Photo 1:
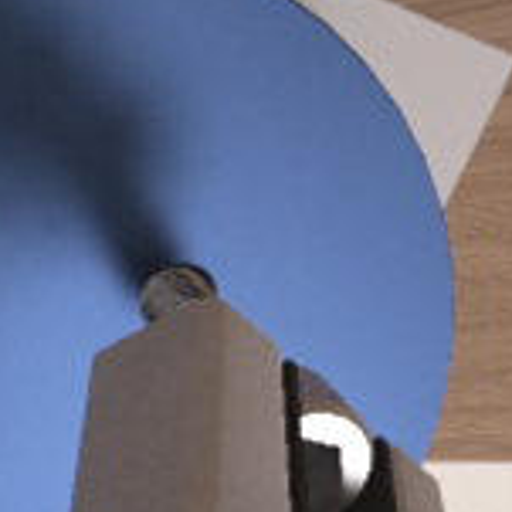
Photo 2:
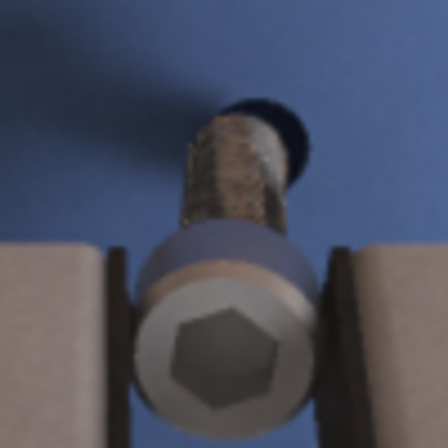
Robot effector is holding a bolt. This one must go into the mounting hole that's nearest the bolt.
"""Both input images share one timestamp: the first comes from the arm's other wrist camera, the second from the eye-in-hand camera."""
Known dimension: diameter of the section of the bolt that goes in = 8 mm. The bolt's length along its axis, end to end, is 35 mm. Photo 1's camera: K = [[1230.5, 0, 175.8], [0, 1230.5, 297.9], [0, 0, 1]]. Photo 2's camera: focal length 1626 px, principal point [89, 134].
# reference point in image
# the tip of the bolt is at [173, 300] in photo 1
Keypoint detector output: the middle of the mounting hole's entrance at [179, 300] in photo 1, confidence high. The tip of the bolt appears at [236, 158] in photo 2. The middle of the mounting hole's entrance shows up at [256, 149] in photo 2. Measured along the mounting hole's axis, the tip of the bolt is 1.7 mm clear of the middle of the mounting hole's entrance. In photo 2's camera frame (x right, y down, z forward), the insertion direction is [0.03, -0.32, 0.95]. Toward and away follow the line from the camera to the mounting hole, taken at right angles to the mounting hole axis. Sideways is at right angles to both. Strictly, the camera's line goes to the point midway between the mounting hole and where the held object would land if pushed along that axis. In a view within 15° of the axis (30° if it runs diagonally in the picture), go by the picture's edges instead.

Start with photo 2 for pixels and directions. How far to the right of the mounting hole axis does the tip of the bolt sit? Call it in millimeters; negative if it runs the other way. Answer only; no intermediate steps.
-1.7
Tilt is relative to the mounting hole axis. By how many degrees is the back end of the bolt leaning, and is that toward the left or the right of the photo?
5°, toward the left.
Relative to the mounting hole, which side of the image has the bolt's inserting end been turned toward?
Right
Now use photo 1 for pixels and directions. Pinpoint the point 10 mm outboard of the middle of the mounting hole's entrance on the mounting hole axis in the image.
[216, 343]
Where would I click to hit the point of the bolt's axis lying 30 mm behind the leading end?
[282, 441]
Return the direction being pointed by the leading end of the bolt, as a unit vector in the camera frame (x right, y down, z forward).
[-0.31, -0.40, 0.86]
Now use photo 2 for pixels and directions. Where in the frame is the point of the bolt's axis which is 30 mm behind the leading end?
[226, 320]
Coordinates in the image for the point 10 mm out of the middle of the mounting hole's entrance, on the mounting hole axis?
[265, 193]
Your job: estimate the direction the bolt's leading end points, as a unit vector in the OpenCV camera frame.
[0.11, -0.33, 0.94]
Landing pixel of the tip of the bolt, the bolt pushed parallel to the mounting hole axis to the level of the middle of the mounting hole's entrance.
[235, 151]
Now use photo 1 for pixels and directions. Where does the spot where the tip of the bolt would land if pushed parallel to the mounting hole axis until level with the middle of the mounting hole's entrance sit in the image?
[167, 293]
